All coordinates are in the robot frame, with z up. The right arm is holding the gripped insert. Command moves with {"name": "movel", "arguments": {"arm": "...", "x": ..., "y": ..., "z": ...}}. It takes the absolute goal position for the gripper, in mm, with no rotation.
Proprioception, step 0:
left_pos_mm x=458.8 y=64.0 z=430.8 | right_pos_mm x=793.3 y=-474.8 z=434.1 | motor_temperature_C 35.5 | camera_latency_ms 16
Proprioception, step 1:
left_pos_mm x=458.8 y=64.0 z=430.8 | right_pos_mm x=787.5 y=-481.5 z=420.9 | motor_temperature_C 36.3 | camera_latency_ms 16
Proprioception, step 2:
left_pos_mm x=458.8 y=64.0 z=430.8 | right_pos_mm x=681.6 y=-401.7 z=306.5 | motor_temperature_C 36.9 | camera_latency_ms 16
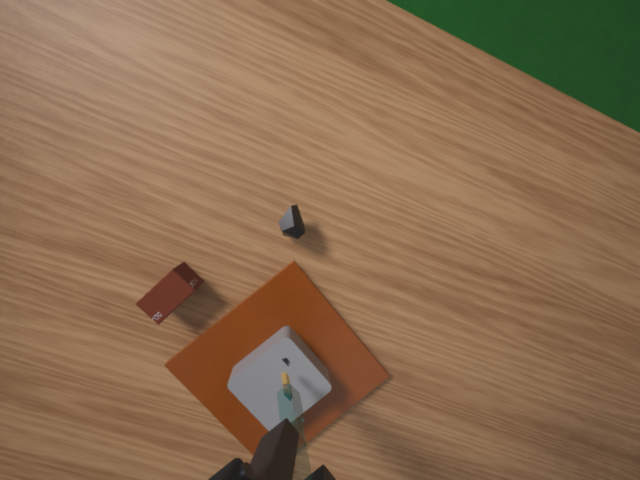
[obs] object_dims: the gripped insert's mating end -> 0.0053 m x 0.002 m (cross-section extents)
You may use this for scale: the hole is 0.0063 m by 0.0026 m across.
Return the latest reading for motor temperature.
36.9 C
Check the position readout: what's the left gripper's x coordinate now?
458.8 mm
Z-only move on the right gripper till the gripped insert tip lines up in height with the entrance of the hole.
{"name": "movel", "arguments": {"arm": "right", "x": 681.6, "y": -401.7, "z": 295.5}}
